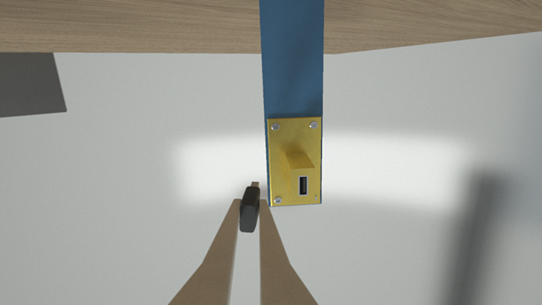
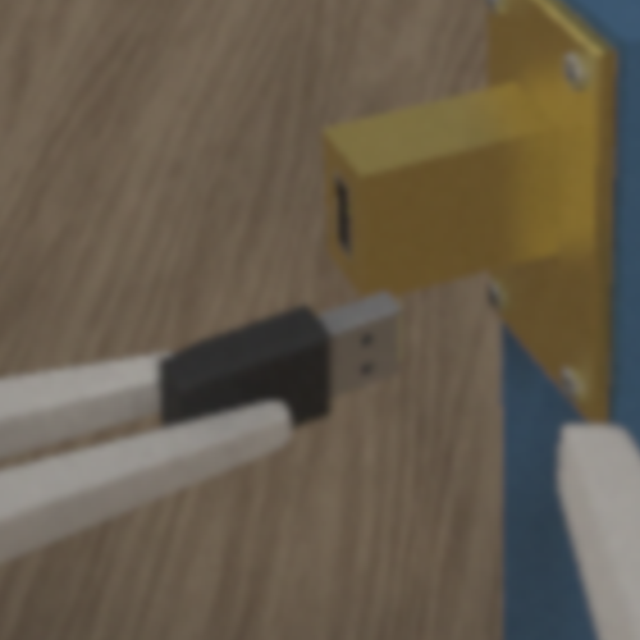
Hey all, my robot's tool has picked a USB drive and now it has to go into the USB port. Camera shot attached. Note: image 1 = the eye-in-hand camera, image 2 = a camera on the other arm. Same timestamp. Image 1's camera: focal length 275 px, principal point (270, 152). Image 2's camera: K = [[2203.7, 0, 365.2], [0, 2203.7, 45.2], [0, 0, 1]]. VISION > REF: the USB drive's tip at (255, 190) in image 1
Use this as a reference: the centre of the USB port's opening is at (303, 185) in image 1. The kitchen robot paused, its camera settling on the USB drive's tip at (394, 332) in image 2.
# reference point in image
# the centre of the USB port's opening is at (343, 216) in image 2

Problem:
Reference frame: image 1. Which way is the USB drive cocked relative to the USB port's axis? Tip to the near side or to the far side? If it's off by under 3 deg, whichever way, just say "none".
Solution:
none
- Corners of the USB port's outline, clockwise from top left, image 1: (299, 176), (306, 176), (306, 194), (299, 194)
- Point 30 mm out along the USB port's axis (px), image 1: (312, 208)
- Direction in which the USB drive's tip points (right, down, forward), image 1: [0.06, -0.27, 0.96]
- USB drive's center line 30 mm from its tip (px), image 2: (201, 401)
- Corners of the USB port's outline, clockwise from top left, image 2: (336, 175), (348, 189), (351, 257), (339, 242)
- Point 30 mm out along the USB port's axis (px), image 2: (156, 264)
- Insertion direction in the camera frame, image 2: [0.92, -0.21, 0.33]
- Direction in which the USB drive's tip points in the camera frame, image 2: [0.87, -0.26, 0.41]
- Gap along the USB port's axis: 4.7 mm
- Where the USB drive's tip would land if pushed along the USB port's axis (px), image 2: (424, 323)
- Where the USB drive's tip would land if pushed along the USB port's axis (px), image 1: (255, 187)
